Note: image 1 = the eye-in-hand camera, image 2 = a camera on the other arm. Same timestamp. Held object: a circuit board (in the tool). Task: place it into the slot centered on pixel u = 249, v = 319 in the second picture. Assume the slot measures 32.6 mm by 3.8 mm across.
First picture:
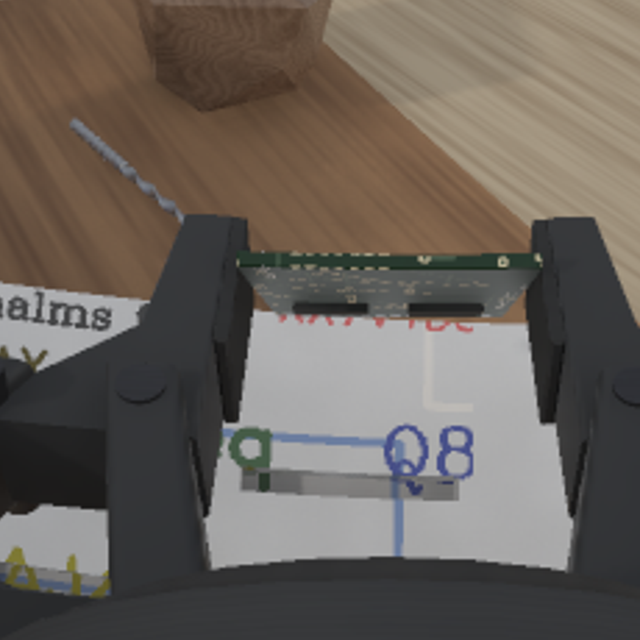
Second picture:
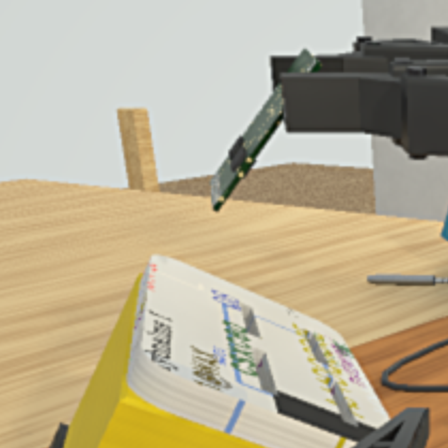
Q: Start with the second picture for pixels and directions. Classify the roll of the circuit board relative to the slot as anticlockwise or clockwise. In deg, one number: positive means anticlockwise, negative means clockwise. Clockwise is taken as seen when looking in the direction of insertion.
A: 2

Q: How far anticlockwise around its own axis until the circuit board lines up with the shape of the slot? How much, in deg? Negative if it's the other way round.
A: -2

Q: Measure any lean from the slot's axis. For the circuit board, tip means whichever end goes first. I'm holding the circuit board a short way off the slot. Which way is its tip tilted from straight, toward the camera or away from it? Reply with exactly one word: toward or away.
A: away

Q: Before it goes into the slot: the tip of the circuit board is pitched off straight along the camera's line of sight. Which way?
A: Away from the lens

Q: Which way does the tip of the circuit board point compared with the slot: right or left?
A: Left

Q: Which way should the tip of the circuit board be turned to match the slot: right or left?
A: Right
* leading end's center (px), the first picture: (389, 311)
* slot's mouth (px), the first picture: (350, 485)
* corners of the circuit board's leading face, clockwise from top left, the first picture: (276, 303), (502, 305), (502, 316), (276, 315)
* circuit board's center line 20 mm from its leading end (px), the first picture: (389, 292)
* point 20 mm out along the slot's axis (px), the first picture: (361, 467)
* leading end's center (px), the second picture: (213, 196)
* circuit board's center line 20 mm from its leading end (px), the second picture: (258, 133)
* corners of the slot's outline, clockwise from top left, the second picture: (238, 301), (251, 307), (261, 339), (247, 333)
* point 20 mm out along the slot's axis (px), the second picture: (281, 252)
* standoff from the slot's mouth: 0.0256 m
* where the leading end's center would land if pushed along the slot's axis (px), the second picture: (172, 285)
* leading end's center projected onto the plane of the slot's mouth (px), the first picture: (372, 354)

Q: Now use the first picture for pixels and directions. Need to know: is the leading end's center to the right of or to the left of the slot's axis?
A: right

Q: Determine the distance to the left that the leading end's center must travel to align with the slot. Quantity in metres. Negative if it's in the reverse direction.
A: 0.0030

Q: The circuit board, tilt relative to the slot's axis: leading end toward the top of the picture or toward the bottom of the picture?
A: up
